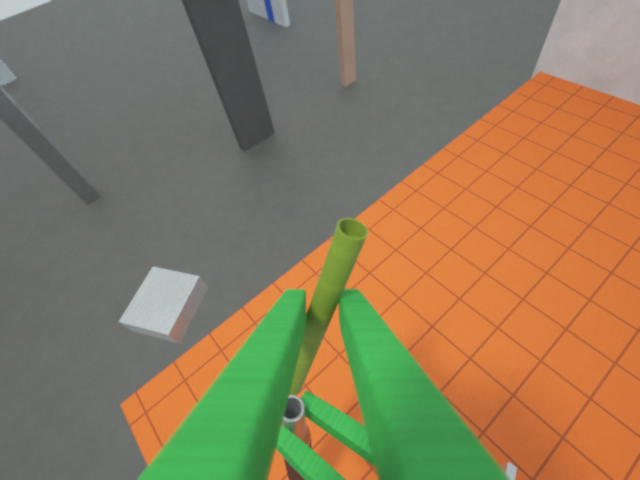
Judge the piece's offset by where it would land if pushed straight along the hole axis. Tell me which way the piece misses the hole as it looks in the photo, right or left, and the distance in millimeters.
Right, 2 millimeters
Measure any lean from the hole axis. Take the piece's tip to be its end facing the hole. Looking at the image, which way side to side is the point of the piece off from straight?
Left
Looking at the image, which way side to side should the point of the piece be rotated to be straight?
Right
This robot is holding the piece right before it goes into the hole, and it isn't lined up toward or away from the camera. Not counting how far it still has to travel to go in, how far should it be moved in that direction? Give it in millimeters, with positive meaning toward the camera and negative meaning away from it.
+4 mm
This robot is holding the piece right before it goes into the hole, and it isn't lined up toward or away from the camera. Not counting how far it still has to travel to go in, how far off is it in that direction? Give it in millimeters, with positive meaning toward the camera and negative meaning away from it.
-4 mm
